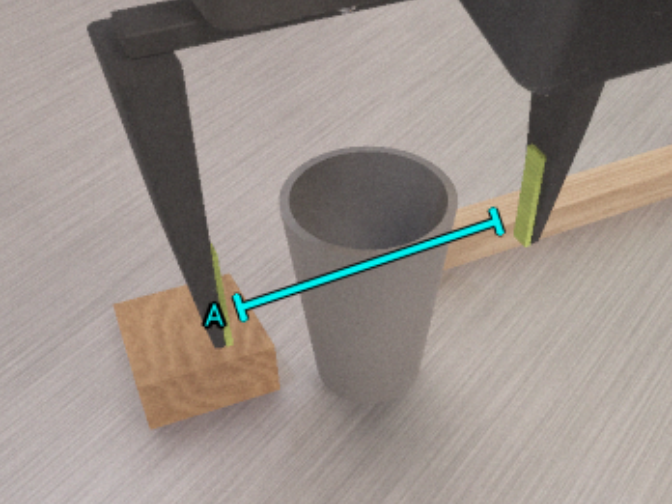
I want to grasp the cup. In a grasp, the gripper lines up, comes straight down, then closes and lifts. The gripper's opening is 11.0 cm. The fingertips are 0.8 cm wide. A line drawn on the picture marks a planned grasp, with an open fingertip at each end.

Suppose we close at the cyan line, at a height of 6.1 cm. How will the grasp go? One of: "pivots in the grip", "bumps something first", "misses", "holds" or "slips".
holds
